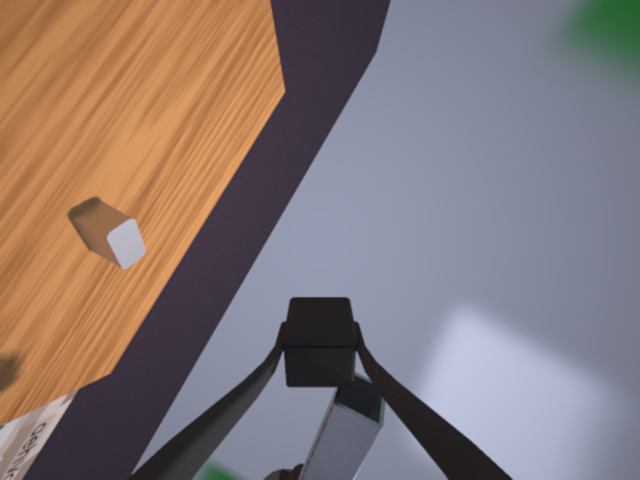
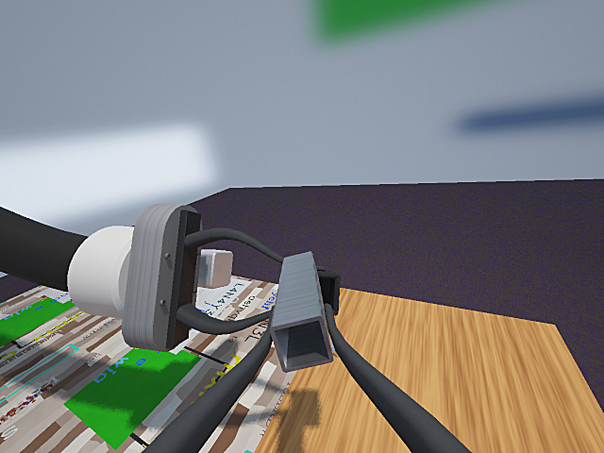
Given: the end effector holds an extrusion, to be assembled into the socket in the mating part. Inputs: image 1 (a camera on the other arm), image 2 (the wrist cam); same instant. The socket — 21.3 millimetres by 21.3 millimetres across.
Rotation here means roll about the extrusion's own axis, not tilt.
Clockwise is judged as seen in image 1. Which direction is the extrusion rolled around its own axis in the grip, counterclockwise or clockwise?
Clockwise
